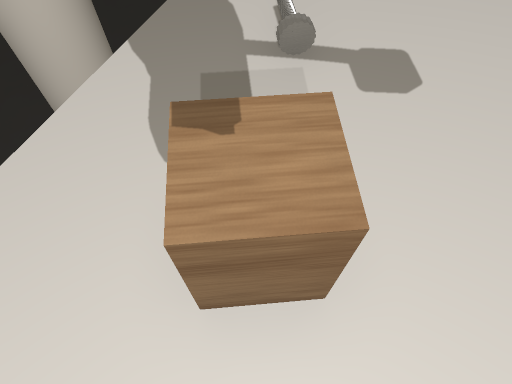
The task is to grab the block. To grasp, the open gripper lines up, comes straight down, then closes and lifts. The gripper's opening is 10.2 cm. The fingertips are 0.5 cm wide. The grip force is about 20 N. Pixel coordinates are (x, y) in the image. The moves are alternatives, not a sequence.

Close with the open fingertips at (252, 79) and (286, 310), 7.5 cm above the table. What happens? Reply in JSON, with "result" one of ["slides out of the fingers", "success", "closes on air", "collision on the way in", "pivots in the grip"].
{"result": "success"}

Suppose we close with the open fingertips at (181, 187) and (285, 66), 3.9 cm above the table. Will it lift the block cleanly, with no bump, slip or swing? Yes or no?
No

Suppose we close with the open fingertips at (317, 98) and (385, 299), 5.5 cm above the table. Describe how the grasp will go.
The fingers miss it, and close on air.

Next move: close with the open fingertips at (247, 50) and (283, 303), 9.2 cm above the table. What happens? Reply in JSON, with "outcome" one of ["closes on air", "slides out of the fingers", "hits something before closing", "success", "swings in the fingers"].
{"outcome": "closes on air"}

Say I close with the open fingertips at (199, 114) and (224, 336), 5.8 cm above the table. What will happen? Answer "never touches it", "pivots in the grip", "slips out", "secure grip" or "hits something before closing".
secure grip

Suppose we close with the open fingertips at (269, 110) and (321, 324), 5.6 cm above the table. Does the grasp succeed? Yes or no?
Yes

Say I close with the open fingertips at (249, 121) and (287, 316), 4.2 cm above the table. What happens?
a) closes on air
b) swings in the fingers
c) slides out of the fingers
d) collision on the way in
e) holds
e

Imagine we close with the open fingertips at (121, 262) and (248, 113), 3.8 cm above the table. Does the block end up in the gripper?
No.

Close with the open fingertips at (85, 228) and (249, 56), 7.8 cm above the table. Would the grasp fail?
Yes.

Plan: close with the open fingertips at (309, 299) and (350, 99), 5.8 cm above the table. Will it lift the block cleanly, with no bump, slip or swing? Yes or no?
No
